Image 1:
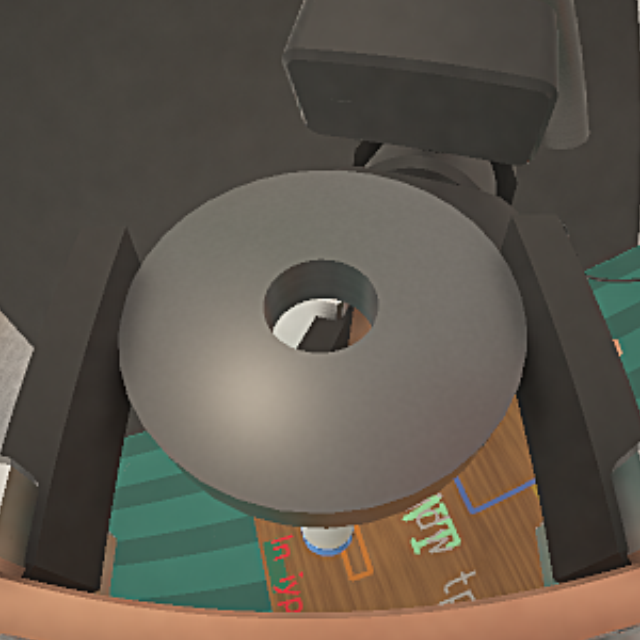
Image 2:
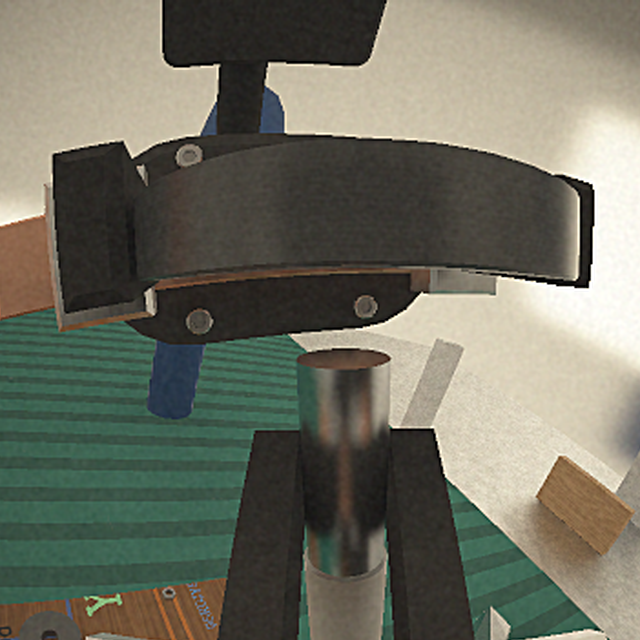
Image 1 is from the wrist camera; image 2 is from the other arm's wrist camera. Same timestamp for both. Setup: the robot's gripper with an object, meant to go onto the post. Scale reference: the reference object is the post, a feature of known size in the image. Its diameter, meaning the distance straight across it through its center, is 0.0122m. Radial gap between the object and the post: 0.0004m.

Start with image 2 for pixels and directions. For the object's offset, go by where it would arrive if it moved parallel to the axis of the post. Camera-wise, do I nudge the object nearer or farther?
farther

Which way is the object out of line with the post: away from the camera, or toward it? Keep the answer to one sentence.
It is out of line toward the camera.

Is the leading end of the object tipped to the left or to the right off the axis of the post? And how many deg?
0°

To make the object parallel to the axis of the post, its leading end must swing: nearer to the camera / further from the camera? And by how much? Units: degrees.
1° further

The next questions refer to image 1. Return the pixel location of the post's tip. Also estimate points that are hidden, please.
(323, 419)

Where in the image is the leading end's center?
(322, 340)

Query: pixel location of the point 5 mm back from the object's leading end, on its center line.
(321, 317)

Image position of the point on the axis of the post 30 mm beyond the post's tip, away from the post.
(318, 280)

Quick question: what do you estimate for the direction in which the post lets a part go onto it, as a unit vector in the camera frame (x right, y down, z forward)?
[0.05, 0.69, 0.72]

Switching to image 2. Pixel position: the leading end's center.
(357, 267)

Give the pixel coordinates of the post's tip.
(343, 357)

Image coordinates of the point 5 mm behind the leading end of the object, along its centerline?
(356, 223)

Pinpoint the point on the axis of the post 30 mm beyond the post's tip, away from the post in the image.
(338, 125)

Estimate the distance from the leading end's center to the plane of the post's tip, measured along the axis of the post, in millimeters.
11.7

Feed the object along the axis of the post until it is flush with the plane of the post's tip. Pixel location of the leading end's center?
(358, 367)

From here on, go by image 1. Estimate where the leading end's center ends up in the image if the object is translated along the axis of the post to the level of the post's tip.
(324, 384)

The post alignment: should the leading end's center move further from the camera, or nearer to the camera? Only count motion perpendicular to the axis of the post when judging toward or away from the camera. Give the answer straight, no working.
Nearer

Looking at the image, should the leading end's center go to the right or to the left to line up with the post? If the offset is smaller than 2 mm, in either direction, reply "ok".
ok
